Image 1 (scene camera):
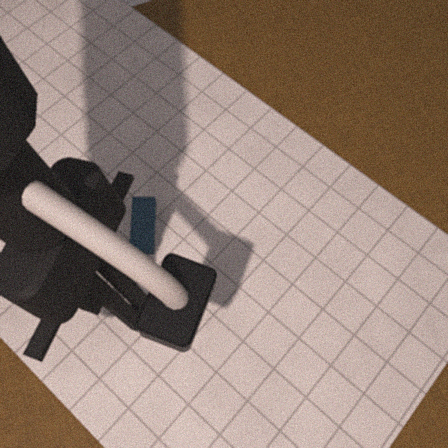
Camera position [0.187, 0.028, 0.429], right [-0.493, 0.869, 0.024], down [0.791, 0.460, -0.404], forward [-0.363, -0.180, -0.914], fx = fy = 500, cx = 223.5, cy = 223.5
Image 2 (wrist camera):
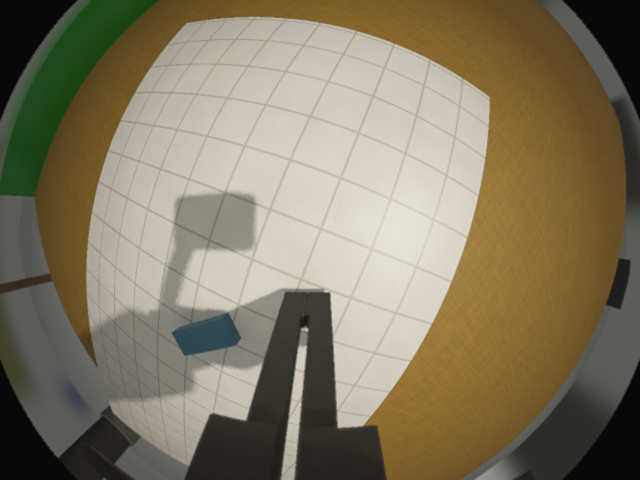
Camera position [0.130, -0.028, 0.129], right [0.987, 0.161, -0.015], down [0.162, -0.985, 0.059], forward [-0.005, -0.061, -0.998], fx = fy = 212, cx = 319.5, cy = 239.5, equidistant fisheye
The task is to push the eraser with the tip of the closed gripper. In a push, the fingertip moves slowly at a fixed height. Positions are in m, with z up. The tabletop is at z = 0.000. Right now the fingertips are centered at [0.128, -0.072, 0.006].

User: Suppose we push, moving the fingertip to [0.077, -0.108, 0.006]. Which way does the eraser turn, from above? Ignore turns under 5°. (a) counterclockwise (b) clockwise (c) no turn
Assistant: c

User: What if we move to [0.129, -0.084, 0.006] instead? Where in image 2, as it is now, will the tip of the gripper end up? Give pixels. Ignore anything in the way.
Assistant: [305, 317]
